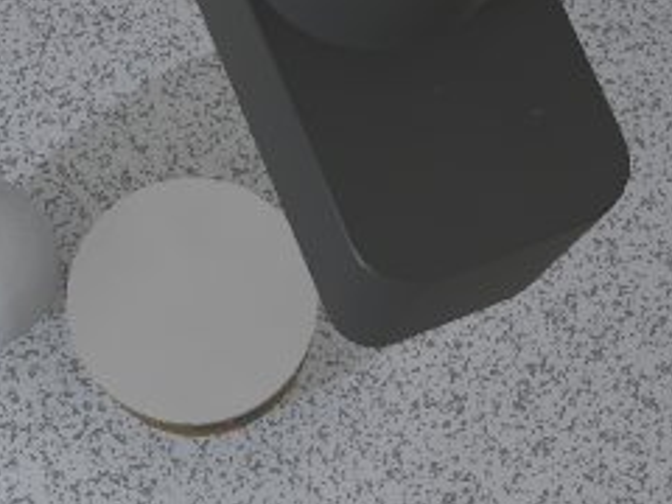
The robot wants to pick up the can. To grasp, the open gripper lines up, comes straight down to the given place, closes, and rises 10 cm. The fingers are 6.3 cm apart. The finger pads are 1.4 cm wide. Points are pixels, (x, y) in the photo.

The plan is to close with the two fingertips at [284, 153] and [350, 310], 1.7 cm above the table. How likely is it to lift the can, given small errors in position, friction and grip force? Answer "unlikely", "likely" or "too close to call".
unlikely
